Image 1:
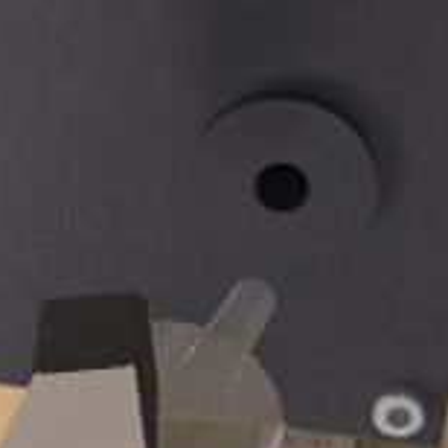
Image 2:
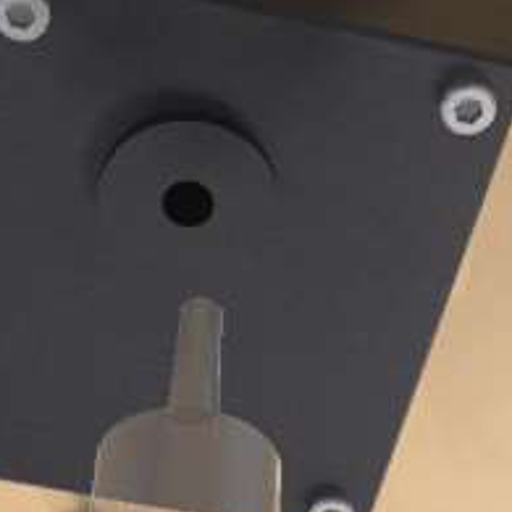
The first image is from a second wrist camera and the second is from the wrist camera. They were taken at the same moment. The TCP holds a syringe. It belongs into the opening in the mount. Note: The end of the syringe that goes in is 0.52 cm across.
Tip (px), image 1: (254, 297)
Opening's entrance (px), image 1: (281, 187)
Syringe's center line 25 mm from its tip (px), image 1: (167, 439)
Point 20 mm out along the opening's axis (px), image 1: (268, 289)
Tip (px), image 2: (201, 311)
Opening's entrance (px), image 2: (188, 204)
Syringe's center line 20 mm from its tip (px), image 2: (188, 467)
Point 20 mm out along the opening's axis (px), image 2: (180, 308)
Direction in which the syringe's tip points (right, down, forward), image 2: [0.05, -0.84, 0.54]
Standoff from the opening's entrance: 18.1 mm
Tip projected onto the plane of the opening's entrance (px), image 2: (206, 217)
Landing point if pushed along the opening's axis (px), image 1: (267, 205)
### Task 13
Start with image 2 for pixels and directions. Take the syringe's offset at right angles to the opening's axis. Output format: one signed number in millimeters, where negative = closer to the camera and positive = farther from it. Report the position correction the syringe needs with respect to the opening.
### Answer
-1.4
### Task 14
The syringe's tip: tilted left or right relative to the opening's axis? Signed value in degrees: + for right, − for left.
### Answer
+1
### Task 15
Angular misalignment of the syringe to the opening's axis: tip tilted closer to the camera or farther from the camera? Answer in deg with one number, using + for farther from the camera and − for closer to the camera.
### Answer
-13
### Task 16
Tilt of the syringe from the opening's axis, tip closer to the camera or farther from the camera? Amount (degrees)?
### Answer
Closer, 13 degrees
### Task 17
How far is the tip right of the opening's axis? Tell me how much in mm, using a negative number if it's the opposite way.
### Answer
+2.1
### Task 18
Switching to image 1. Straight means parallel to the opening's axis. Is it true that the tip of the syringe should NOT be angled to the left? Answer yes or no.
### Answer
no
